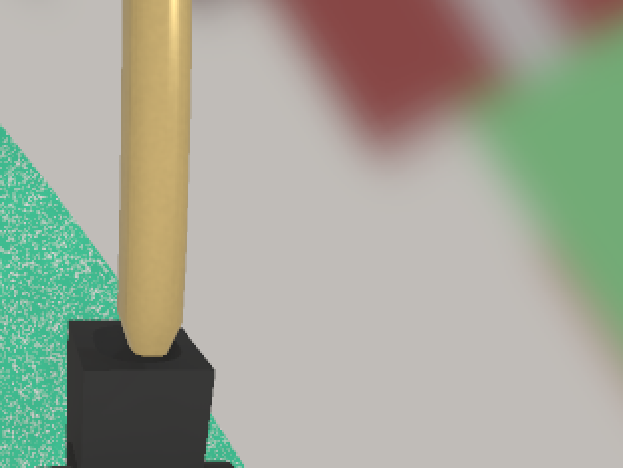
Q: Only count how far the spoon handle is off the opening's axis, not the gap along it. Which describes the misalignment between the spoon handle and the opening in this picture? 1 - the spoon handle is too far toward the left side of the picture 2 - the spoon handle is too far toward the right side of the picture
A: 2
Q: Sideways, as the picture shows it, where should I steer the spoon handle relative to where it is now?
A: Further left
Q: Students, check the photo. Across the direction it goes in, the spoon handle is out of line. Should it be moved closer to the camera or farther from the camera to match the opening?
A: Farther
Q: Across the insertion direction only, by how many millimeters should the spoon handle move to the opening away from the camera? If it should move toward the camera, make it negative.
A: +9.1 mm
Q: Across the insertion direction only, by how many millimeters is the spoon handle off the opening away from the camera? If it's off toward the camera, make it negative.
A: -9.1 mm
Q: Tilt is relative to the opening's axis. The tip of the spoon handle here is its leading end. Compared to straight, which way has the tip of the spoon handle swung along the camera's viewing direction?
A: Toward the camera
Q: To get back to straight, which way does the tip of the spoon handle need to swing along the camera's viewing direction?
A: Away from the camera
